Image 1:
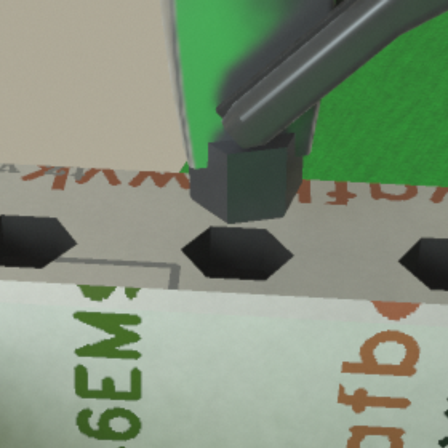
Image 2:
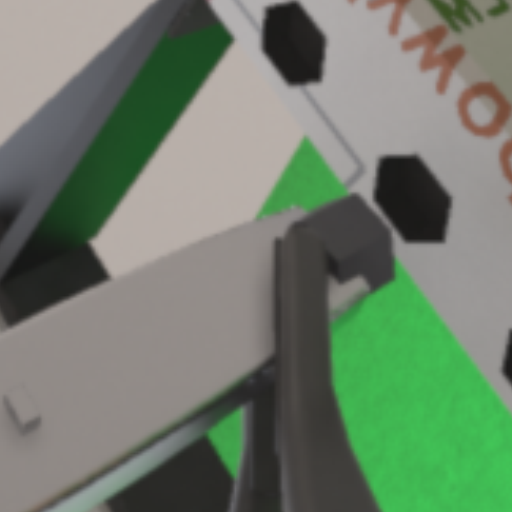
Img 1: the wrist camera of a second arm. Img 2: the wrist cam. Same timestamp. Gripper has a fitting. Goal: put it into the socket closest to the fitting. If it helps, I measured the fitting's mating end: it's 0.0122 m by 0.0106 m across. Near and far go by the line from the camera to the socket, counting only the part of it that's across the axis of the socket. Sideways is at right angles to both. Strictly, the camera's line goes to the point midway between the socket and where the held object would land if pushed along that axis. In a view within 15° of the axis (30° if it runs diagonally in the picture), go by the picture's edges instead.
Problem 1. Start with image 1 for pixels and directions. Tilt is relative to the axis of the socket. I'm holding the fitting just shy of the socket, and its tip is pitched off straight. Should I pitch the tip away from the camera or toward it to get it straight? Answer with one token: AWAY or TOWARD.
TOWARD

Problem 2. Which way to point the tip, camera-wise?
Toward the camera.

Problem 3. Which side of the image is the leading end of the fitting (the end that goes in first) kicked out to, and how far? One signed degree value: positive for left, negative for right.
-3°

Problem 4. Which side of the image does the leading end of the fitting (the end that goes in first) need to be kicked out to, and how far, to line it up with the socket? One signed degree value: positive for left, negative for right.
3°

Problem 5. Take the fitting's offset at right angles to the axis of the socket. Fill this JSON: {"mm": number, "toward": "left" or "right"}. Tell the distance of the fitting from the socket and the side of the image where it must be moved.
{"mm": 1, "toward": "left"}

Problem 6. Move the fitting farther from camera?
Yes

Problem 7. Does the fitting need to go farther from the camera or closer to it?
Farther from the camera, by 2 mm.

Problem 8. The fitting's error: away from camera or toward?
Toward the camera.

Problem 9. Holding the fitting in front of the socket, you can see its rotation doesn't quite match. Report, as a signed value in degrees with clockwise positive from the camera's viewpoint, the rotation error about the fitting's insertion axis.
-13 degrees
